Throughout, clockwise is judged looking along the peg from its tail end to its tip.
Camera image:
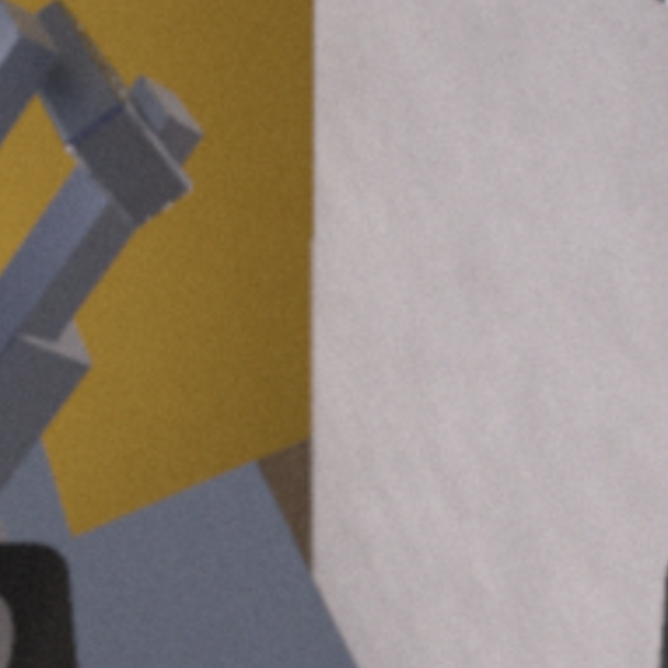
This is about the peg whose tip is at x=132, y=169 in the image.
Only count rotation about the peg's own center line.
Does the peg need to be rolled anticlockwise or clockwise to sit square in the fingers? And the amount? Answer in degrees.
clockwise, 21 deg
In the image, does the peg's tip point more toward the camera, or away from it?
toward
